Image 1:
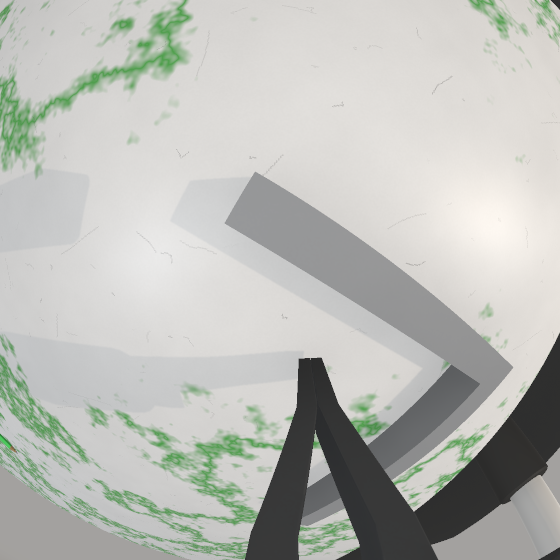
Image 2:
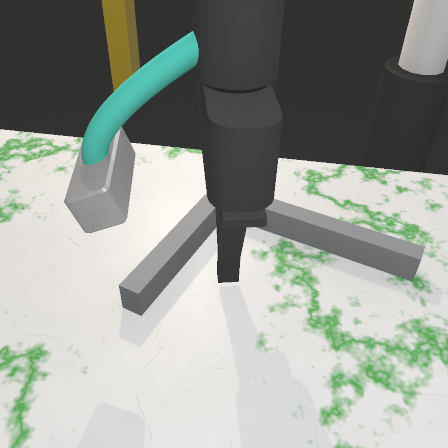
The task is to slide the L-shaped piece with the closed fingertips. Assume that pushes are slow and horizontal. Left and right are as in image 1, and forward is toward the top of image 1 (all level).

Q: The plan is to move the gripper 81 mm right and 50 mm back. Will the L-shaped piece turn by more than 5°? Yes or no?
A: No
